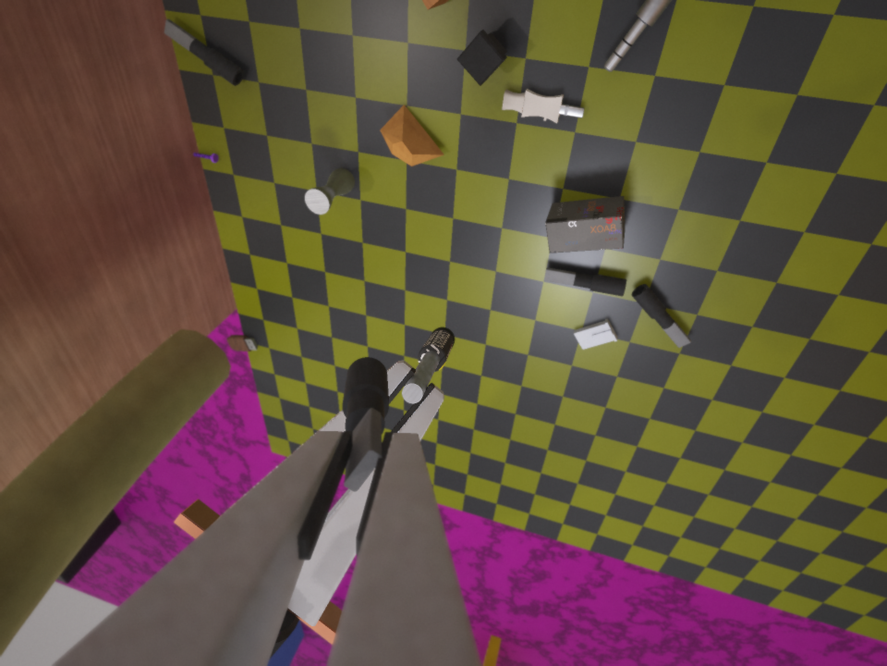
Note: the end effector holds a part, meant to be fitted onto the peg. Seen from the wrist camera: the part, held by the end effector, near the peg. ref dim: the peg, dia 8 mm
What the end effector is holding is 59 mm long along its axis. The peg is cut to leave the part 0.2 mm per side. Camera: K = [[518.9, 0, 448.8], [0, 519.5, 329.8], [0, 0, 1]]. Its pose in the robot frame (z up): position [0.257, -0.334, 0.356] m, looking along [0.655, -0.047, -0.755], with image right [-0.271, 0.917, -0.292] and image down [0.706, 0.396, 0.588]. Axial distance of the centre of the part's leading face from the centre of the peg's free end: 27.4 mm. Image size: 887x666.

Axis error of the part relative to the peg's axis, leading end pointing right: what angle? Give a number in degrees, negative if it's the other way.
-13
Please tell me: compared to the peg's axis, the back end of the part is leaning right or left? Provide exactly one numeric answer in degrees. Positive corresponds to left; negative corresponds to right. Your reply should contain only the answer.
-13
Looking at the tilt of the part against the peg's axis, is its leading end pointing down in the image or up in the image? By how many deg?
5 deg up
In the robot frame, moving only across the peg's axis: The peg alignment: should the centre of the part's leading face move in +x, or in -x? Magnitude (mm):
8 mm +x
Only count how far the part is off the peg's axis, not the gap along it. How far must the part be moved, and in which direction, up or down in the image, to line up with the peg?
14 mm down
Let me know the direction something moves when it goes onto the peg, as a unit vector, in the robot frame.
[0.49, -0.03, -0.87]
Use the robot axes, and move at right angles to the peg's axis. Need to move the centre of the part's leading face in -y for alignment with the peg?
No
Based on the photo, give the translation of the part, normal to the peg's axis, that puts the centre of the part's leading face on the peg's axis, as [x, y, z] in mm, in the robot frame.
[8.2, 14.8, 4.1]
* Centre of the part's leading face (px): (367, 375)
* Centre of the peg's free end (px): (412, 393)
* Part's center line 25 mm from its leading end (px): (365, 406)
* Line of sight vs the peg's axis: 20 deg
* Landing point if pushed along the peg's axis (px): (385, 356)
